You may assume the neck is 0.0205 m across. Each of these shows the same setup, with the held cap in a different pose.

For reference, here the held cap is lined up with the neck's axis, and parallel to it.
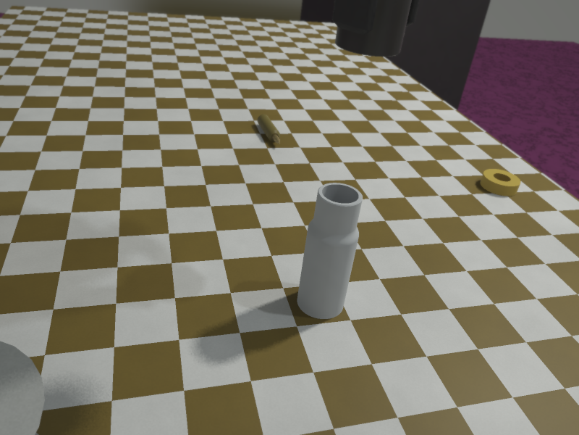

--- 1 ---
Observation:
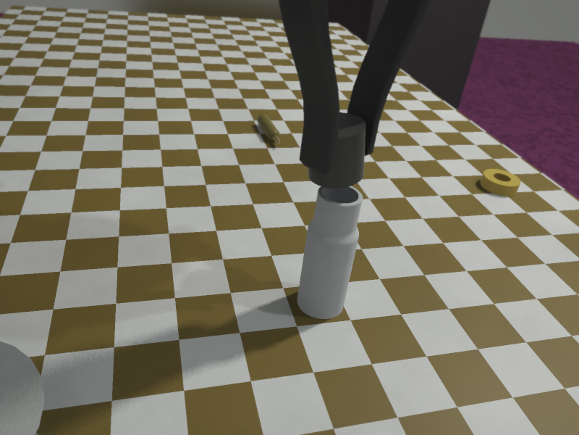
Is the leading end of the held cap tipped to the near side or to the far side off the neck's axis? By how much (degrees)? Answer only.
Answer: 4 degrees to the far side
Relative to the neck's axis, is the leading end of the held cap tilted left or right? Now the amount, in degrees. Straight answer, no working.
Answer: 8 degrees right
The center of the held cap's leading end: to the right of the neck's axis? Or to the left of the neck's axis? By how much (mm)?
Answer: 3.6 mm left
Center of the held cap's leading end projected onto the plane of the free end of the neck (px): (333, 188)

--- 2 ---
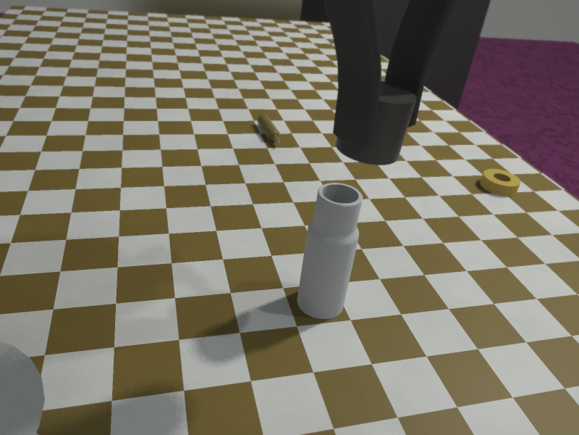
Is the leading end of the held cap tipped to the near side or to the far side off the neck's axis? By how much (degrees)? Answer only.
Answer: 1 degree to the near side
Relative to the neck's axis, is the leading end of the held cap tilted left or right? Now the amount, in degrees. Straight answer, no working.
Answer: 3 degrees left
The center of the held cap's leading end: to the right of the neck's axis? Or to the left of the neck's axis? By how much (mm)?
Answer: 7.3 mm right
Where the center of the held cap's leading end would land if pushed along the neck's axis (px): (353, 215)

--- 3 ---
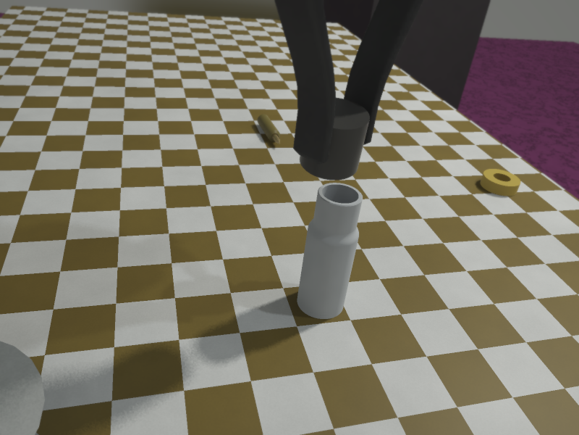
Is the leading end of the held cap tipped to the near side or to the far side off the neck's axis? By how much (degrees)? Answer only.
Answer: 8 degrees to the far side
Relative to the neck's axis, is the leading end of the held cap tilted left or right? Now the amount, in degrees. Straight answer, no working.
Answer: 2 degrees left
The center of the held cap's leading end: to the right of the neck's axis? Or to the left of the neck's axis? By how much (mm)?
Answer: 7.4 mm left
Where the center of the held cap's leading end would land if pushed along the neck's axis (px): (323, 196)

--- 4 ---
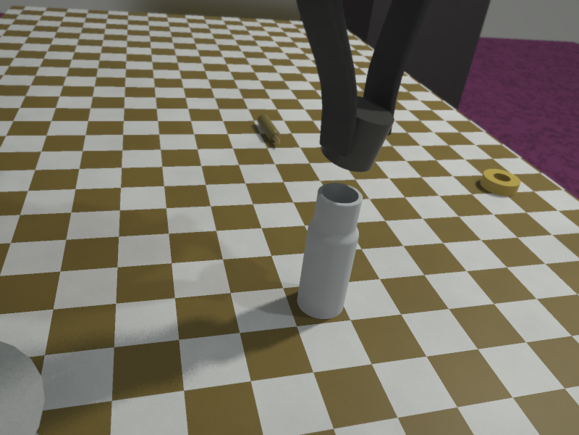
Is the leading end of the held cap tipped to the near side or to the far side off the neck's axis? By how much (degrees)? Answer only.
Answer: 1 degree to the far side
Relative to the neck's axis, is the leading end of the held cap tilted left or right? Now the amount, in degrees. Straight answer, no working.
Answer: 12 degrees left
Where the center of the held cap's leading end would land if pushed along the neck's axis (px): (341, 182)

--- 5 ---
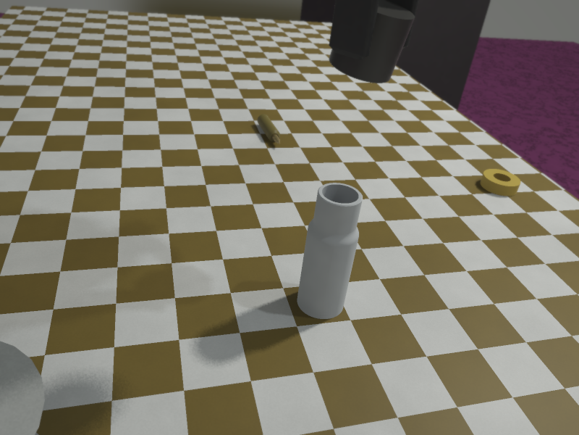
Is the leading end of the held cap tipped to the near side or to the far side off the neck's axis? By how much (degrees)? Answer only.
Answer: 3 degrees to the far side
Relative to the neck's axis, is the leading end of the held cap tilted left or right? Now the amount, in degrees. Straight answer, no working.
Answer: 10 degrees left
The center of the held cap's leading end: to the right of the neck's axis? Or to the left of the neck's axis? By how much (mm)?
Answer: 1.5 mm left
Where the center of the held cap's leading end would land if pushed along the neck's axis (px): (336, 194)
